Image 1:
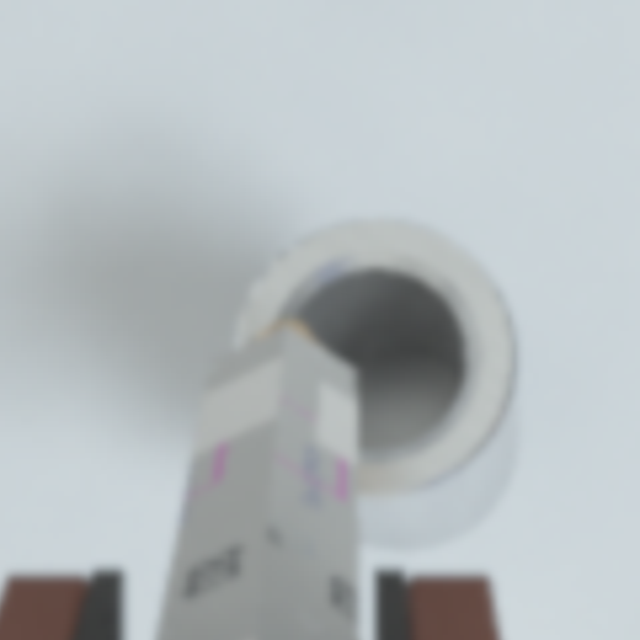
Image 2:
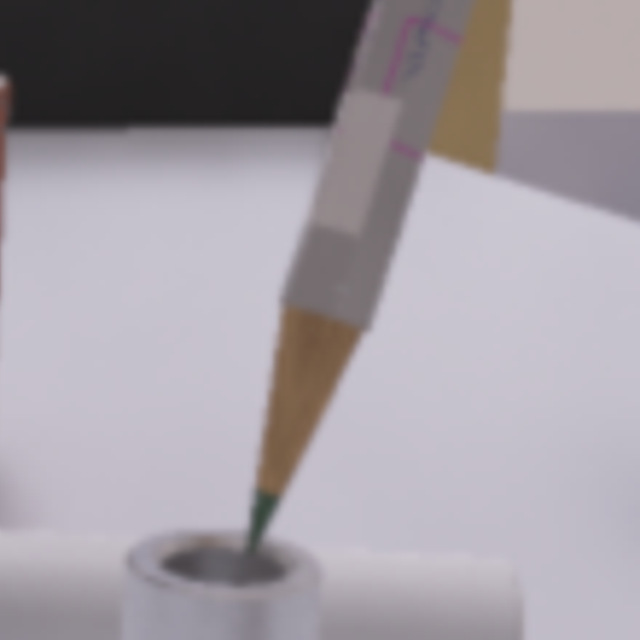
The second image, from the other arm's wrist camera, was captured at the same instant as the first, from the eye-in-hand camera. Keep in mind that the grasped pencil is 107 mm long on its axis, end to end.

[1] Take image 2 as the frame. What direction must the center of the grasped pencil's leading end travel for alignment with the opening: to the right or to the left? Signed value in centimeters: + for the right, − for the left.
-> -0.26

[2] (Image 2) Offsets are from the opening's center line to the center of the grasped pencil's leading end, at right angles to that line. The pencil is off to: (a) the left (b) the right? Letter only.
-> b

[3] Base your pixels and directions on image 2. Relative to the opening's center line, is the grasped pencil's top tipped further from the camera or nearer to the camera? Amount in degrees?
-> 17° further

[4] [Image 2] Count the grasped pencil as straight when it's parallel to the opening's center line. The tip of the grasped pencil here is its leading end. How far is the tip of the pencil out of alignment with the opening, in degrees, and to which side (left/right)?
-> 13 degrees, left

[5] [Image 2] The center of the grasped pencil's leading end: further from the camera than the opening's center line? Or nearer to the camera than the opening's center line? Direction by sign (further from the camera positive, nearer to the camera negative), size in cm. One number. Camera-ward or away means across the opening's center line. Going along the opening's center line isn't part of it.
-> -0.60

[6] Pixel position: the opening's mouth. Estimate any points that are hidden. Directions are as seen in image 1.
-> x=374, y=356

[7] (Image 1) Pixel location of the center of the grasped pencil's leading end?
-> x=288, y=322

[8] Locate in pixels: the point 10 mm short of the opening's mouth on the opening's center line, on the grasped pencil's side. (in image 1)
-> x=366, y=336

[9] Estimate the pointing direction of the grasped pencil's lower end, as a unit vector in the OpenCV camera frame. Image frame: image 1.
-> [0.00, -0.30, 0.95]

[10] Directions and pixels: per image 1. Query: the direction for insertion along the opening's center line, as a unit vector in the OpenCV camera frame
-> [0.07, 0.06, 1.00]

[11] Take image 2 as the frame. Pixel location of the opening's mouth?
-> x=225, y=560

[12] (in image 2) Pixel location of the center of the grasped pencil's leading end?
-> x=250, y=550

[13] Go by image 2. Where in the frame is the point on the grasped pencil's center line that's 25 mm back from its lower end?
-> x=322, y=323

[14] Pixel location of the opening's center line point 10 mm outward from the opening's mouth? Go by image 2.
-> x=231, y=471

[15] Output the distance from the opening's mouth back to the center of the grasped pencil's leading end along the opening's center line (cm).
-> 0.34

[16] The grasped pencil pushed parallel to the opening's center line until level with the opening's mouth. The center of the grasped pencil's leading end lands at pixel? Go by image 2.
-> x=247, y=581

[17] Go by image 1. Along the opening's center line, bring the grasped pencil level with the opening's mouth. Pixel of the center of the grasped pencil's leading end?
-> x=292, y=329
